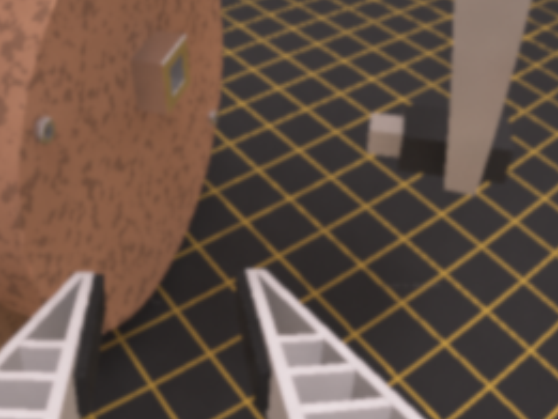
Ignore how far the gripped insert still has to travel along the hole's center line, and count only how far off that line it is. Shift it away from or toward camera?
Toward
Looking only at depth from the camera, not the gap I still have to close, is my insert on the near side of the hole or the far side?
It's on the far side.
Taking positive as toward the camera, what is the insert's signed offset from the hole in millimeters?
-5 mm
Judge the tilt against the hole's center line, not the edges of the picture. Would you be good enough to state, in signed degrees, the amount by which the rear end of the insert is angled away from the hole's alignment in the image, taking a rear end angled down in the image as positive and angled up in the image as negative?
-3°
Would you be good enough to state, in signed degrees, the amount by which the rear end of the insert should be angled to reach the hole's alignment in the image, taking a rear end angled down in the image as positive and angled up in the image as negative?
+3°
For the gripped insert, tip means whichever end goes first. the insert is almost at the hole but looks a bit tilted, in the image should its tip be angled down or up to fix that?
its tip should be angled up.
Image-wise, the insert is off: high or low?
Low
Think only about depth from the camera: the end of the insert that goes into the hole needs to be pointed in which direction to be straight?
Away from the camera
